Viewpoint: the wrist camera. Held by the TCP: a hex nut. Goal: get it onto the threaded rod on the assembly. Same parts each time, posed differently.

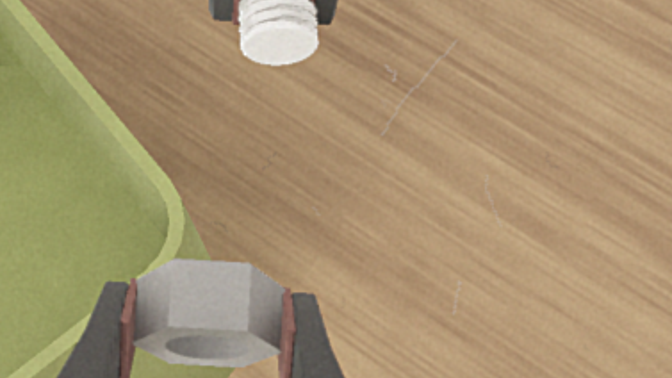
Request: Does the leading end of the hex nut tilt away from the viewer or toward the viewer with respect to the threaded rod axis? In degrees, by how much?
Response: 0°
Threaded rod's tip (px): (279, 47)

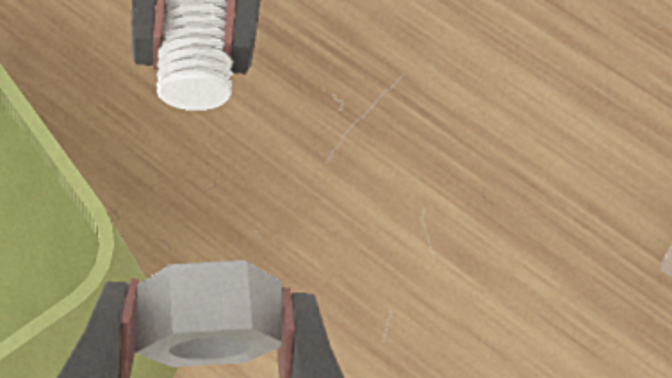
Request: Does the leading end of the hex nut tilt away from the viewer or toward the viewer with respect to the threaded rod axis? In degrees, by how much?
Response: Toward, 1°
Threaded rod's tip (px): (194, 94)

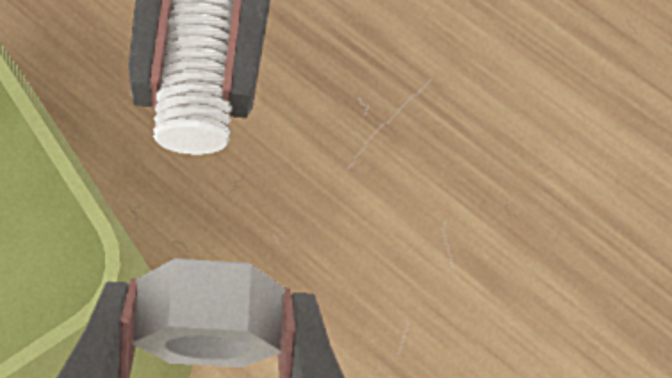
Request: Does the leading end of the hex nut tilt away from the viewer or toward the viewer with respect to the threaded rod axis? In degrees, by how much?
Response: Away, 3°
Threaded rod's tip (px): (191, 140)

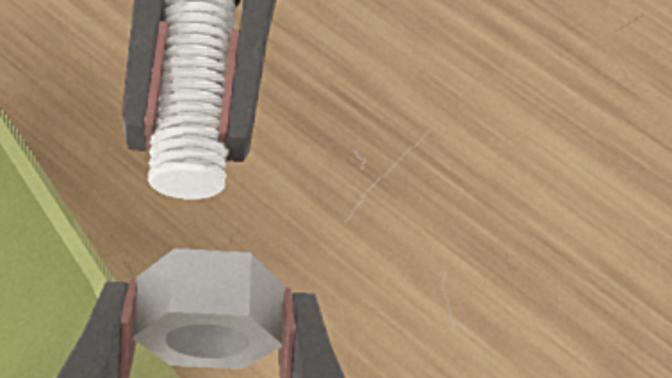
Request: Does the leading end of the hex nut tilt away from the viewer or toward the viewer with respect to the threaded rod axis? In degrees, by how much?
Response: Away, 7°
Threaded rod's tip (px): (186, 184)

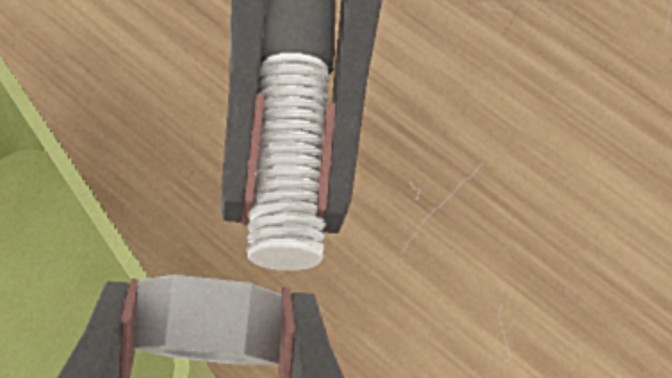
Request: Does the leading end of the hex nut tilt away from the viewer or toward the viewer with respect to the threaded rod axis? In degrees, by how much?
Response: Toward, 10°
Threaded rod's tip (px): (285, 258)

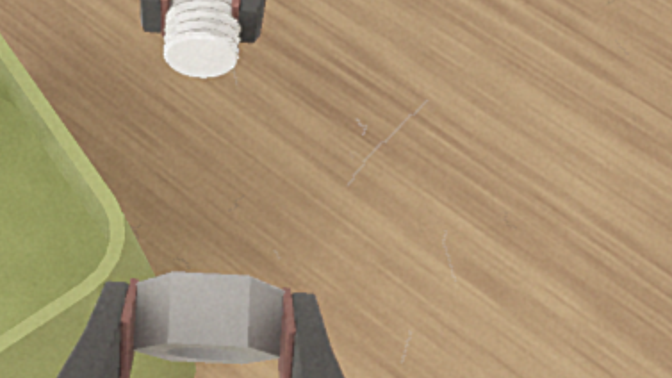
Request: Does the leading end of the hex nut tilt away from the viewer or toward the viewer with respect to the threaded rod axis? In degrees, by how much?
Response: Toward, 12°
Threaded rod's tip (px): (200, 58)

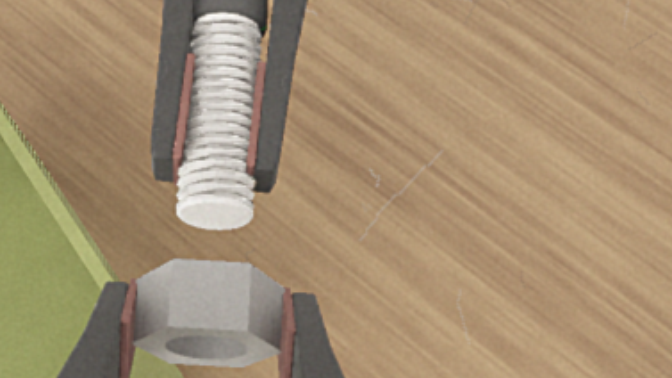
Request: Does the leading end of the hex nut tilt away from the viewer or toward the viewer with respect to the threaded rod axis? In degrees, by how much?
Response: 0°
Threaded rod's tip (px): (214, 216)

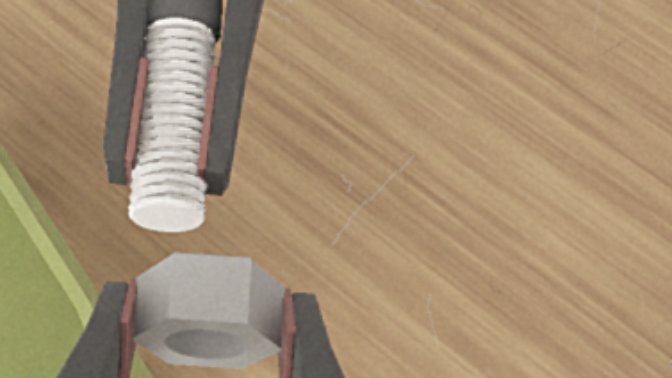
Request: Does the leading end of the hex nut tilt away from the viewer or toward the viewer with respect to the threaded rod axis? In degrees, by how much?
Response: Away, 4°
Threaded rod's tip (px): (166, 218)
